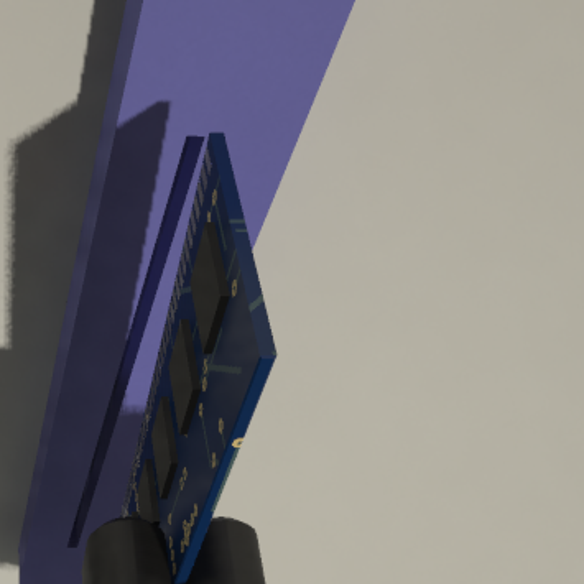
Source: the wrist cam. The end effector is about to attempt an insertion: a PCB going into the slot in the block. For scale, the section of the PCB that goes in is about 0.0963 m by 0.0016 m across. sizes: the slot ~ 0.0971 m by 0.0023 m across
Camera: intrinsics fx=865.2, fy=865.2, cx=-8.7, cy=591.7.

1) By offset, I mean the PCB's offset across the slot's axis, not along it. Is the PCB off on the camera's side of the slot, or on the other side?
the camera's side

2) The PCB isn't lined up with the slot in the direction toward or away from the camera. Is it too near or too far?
Too near

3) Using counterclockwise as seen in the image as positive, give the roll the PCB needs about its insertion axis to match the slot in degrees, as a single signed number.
-4

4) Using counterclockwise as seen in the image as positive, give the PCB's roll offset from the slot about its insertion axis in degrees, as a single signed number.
4

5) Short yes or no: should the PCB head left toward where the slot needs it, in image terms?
Yes
